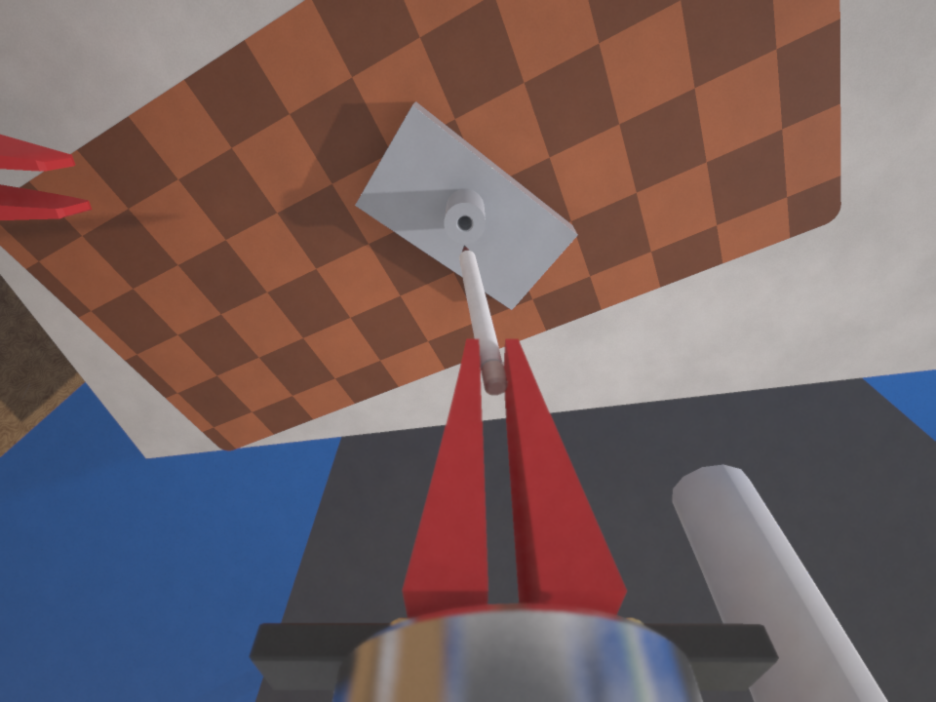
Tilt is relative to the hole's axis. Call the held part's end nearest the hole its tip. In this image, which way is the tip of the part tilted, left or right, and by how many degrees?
Left, 6 degrees
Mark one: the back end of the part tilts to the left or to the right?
right
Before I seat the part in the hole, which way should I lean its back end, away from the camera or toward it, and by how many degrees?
Toward the camera, by 4 degrees.
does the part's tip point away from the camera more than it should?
no
